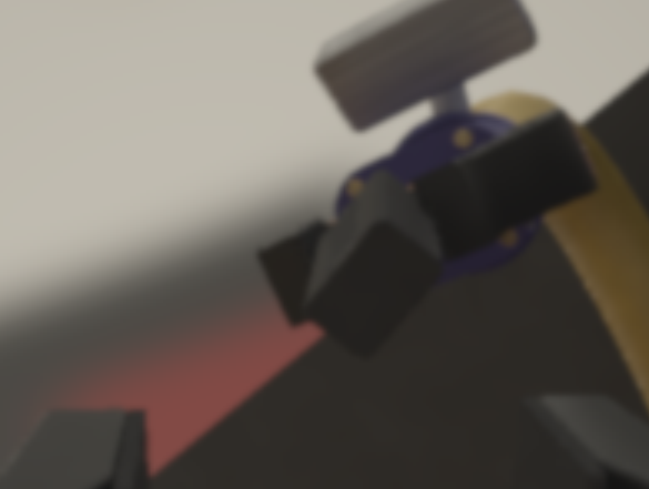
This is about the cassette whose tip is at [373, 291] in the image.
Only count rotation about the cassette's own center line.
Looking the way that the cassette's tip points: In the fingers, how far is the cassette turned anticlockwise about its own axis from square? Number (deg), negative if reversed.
-24
